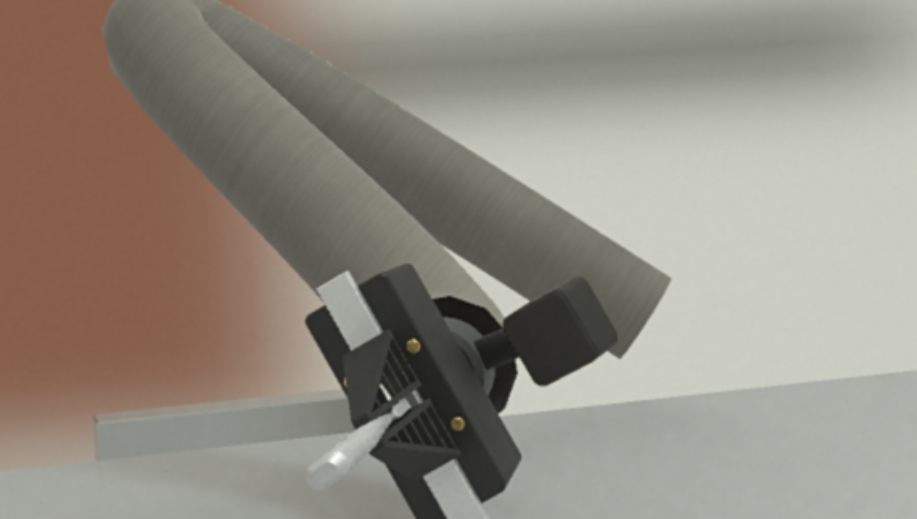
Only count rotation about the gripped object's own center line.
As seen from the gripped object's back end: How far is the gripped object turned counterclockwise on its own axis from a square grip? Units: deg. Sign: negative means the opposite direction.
-5
